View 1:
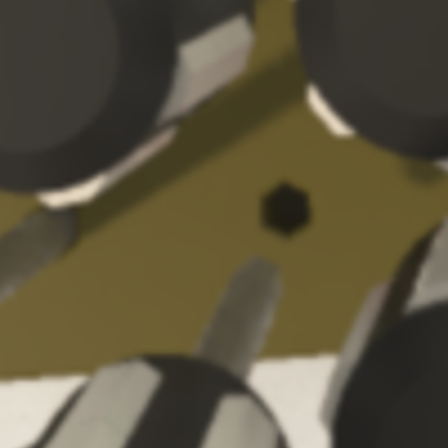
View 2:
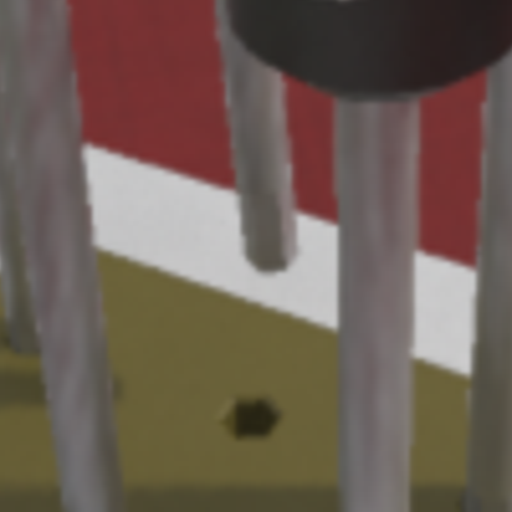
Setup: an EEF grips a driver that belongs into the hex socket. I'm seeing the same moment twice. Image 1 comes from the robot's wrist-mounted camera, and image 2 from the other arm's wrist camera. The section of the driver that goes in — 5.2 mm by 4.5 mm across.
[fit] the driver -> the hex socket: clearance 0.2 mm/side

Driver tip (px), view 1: (258, 281)
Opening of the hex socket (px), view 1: (287, 209)
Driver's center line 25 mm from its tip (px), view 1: (236, 330)
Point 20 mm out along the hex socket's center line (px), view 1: (261, 240)
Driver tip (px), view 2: (272, 259)
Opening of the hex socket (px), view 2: (250, 415)
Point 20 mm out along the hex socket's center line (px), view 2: (242, 268)
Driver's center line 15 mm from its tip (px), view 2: (259, 134)
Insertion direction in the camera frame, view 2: [0.02, 0.81, 0.59]
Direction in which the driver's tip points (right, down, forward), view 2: [0.07, 0.82, 0.57]
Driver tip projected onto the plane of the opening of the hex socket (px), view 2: (277, 391)
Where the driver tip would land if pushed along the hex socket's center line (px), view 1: (281, 250)
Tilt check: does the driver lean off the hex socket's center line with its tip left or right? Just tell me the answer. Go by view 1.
Left
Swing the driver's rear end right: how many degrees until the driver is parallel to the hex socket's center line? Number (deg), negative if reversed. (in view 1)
-3
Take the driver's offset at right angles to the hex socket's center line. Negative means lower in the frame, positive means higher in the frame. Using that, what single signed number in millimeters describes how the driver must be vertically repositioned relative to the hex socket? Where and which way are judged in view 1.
+4.2 mm
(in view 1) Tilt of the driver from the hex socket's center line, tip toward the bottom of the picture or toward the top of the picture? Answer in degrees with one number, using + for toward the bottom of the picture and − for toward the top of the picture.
0
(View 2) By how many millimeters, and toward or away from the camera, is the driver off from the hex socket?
3.1 mm away from the camera.
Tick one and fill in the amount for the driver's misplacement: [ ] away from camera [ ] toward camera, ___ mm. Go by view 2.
Away from camera, 3.1 mm
